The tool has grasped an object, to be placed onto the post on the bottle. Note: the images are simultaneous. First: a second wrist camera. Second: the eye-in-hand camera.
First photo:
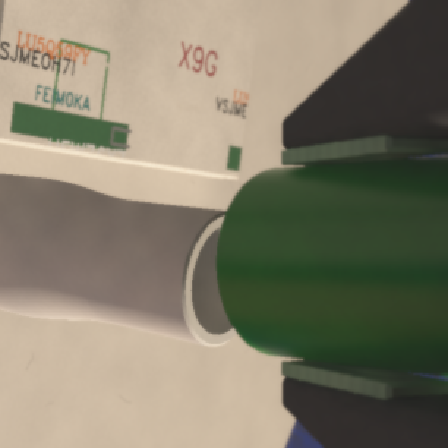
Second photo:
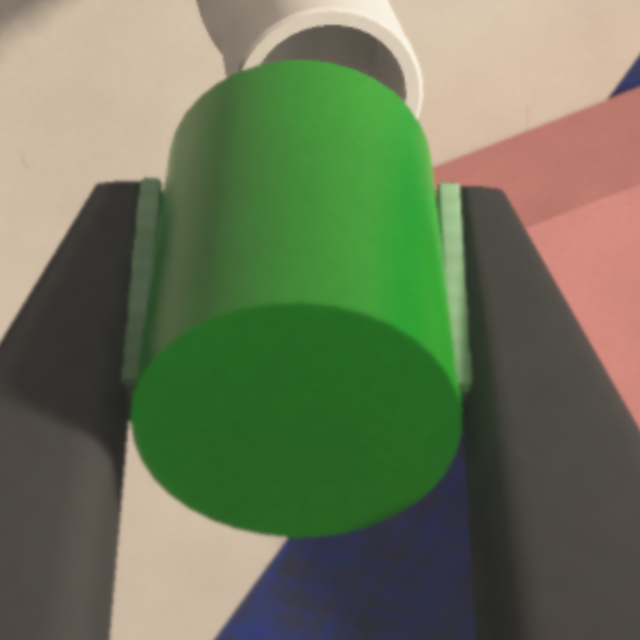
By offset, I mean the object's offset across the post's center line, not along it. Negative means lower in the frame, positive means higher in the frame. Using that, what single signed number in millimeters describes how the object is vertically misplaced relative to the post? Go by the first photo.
+3 mm

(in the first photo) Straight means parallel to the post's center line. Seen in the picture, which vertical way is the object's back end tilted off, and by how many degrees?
Up, 6°

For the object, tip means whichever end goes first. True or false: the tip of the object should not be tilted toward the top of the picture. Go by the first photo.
False

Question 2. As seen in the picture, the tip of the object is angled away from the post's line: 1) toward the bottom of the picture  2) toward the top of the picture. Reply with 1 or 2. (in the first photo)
1

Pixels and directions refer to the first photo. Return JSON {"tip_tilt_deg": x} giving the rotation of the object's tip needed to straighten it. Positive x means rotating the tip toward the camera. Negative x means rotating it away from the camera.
{"tip_tilt_deg": 10}

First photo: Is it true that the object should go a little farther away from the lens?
Yes

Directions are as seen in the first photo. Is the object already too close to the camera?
Yes

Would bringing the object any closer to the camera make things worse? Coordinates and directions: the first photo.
Yes
